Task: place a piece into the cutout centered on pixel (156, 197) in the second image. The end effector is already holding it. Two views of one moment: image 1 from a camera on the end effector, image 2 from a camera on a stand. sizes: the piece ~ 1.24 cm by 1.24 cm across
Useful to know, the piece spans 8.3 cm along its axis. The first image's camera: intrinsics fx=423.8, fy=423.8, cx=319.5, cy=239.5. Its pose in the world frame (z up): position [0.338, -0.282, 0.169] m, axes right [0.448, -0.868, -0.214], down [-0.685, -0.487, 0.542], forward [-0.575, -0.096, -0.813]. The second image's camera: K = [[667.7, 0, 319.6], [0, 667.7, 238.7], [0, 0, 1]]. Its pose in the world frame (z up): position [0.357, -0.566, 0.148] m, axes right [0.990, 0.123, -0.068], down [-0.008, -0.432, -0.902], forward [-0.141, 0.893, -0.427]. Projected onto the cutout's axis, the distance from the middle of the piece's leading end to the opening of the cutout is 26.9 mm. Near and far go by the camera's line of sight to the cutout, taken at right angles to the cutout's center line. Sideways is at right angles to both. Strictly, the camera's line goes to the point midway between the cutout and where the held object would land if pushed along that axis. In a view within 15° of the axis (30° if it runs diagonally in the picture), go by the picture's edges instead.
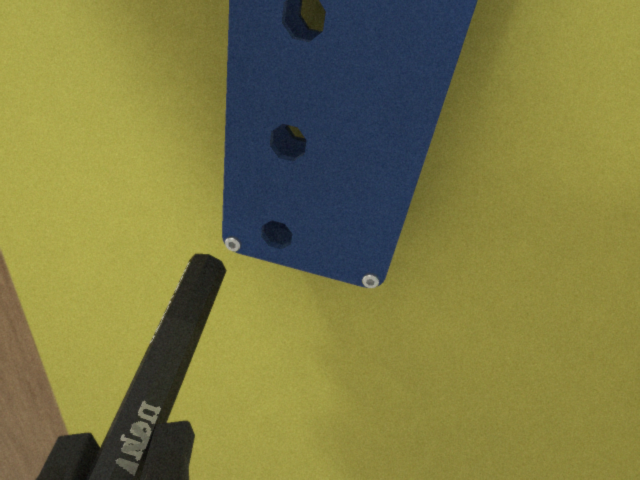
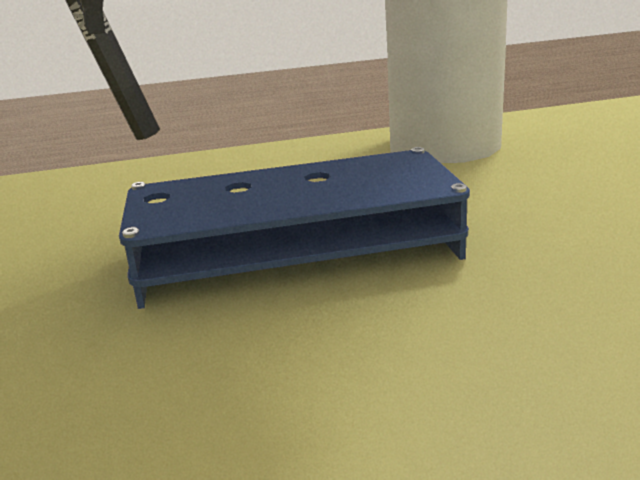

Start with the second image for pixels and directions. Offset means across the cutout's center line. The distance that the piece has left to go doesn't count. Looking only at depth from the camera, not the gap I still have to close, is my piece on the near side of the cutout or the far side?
It's on the far side.
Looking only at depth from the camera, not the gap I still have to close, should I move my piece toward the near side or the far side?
Toward the near side.
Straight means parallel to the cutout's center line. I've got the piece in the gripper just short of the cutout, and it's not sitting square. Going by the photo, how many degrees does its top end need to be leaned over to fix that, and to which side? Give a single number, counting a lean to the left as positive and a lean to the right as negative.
-15°
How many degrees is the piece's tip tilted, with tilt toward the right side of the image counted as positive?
15°
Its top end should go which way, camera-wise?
Away from the camera.
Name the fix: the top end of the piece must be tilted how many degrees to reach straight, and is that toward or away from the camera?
3 degrees away from the camera
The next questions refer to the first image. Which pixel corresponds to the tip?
[208, 264]
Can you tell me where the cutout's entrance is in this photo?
[276, 235]
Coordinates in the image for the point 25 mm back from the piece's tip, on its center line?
[181, 327]
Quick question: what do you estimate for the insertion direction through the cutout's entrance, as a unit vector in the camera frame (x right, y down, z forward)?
[0.21, -0.54, 0.81]
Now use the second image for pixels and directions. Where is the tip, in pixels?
[147, 134]
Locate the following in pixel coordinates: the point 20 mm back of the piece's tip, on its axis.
[129, 96]
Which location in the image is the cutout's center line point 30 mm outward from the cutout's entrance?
[145, 137]
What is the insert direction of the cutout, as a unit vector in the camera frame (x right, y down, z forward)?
[0.07, 0.90, 0.43]
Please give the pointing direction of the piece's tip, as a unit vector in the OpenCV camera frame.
[0.30, 0.80, 0.52]
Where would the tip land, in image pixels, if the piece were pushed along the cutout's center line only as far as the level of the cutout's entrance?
[157, 186]
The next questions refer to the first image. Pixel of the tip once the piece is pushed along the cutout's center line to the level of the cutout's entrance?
[237, 224]
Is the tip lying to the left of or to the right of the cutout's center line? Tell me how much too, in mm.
15 mm left
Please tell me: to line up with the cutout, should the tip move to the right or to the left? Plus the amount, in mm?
15 mm right
